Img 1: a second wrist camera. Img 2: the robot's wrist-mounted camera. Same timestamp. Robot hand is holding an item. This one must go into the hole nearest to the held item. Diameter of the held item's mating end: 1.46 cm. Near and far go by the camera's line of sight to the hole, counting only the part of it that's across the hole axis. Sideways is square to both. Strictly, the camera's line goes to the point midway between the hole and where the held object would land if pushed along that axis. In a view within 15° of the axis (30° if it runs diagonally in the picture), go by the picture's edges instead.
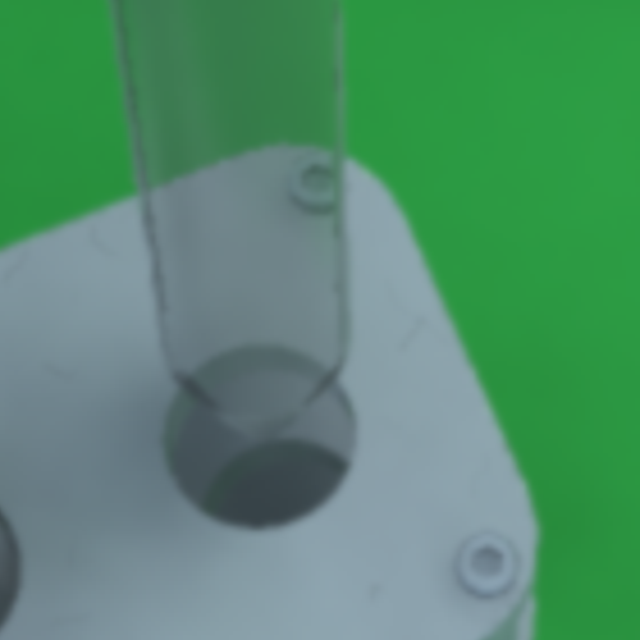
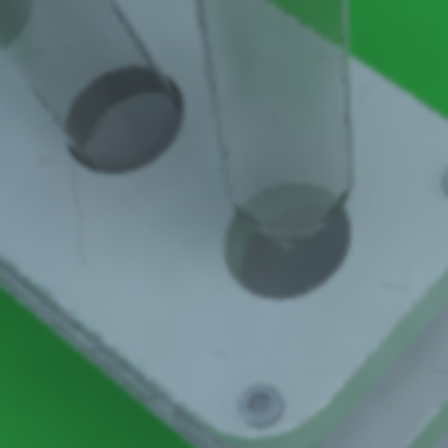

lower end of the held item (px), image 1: [264, 422]
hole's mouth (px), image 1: [259, 436]
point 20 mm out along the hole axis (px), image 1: [233, 355]
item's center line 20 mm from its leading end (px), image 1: [251, 284]
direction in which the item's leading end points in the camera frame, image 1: [-0.02, 0.45, 0.89]
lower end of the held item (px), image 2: [294, 236]
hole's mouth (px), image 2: [287, 239]
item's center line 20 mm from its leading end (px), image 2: [285, 142]
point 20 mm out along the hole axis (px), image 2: [236, 157]
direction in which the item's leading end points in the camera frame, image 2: [-0.02, 0.45, 0.89]
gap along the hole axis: 0.6 mm
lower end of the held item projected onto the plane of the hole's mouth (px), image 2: [295, 238]
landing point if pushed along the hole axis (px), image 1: [264, 425]

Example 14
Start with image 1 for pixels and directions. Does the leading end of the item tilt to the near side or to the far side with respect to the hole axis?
near side

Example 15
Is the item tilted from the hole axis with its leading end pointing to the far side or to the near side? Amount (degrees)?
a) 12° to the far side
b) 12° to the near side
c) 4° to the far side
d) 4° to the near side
b

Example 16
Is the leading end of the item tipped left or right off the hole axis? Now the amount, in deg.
left, 6°

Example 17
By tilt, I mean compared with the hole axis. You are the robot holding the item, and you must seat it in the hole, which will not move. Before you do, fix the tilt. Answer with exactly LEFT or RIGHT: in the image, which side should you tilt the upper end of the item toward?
LEFT

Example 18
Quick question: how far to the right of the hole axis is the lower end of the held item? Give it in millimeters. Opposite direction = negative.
0.7

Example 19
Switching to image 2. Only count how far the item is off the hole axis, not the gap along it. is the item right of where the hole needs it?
yes

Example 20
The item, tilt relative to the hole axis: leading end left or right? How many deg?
left, 13°
